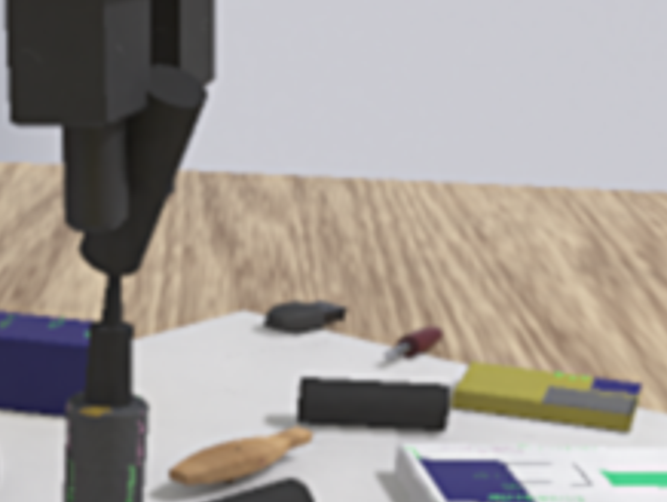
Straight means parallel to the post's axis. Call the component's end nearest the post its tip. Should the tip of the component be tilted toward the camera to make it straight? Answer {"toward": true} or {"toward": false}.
{"toward": true}
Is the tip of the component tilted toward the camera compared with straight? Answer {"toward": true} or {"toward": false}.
{"toward": false}
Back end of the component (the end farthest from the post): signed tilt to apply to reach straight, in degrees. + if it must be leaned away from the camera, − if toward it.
23°
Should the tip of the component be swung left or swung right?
It should be swung right.
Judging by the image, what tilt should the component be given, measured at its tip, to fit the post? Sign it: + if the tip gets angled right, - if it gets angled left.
15°
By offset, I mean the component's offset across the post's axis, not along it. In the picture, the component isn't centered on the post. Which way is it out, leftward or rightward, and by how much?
Leftward, 1 mm
